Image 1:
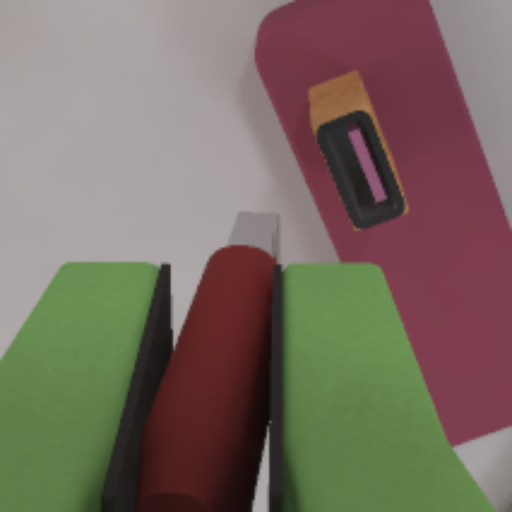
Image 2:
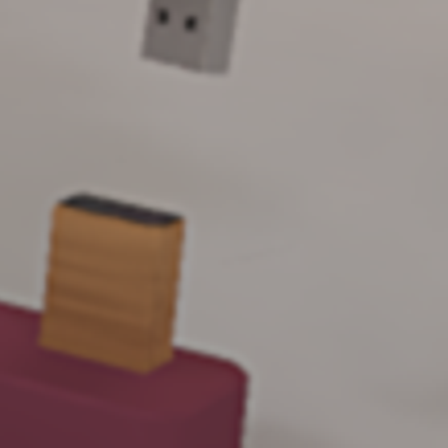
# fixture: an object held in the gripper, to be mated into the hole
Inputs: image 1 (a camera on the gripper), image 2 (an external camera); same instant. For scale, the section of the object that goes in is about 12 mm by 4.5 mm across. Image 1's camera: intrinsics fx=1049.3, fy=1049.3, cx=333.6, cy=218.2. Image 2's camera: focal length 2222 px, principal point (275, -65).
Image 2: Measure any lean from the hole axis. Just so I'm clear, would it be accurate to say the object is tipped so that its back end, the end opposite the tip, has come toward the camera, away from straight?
No

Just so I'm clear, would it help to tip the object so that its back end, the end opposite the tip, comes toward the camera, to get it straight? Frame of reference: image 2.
Yes

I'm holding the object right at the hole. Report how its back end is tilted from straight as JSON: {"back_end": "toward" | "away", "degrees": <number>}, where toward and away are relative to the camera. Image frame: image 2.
{"back_end": "away", "degrees": 6}

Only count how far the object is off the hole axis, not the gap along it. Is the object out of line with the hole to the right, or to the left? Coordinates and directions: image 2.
right

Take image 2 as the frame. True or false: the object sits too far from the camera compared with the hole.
True

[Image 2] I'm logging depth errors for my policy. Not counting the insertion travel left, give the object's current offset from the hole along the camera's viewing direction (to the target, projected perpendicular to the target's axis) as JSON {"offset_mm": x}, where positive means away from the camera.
{"offset_mm": 11.4}
